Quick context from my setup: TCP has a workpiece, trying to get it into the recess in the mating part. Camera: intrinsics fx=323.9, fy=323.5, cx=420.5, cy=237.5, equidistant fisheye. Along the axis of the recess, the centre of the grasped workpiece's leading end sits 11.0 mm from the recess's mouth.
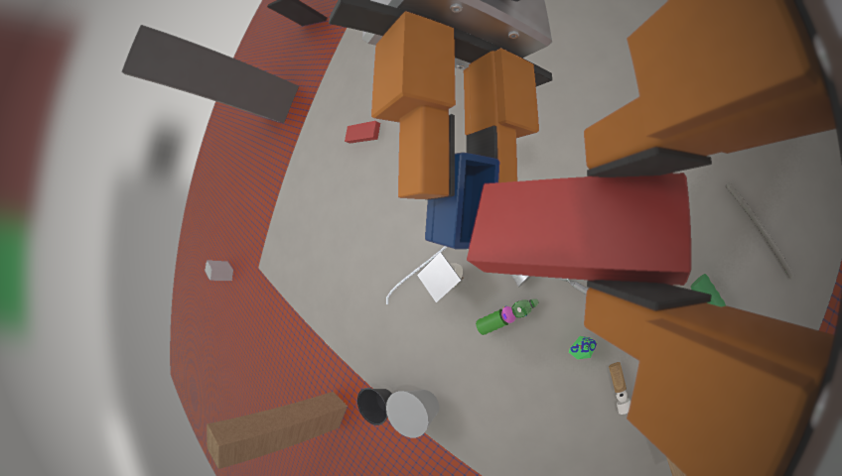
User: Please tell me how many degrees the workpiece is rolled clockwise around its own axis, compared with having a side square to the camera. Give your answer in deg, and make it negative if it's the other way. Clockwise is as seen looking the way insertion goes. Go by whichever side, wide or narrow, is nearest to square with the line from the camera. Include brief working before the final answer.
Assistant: Across its tip, its midline runs from (474, 264) to (490, 194)
Square to the camera, that would run from (482, 266) to (482, 190)
So it's rolled about 24° clockwise
Answer: 24
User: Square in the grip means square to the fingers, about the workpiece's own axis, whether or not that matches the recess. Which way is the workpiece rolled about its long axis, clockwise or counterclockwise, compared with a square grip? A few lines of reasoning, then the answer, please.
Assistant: Across its tip, its midline runs from (474, 264) to (490, 194)
Square in the fingers, that would run from (482, 266) to (482, 190)
So it's rolled about 24° clockwise
Answer: Clockwise
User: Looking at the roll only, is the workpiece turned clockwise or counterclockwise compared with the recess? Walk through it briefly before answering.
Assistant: Across its tip, its midline runs from (474, 264) to (490, 194)
Matched to the recess, that would run from (482, 266) to (482, 190)
So it's rolled about 24° clockwise
Answer: Clockwise
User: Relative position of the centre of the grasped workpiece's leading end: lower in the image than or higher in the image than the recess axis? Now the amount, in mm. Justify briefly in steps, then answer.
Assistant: Tip at (482, 228), recess at (478, 202)
Gap along the axis ≈ 11.0 mm
Pushed straight in, it lands at (465, 224)
Its miss has a component of 24.1 px down in the image
Scale that way ≈ 2.45 px/mm
Offset = 24.1 / 2.45 = 9.8 mm
Answer: Lower, 9.8 mm
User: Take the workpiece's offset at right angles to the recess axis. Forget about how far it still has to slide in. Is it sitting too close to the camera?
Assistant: Yes
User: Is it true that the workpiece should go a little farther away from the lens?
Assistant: Yes
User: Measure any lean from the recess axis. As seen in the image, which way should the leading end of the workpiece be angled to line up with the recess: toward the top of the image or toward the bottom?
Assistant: top
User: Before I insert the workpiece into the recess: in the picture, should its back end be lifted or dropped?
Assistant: Dropped
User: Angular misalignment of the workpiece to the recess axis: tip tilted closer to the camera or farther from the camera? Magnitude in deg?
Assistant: Closer, 18 degrees
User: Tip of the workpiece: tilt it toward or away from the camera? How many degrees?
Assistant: Away, 18°
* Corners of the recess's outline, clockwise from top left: (465, 159), (495, 164), (489, 242), (459, 242)
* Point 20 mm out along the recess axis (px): (513, 205)
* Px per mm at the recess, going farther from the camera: 1.9
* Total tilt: 20 degrees
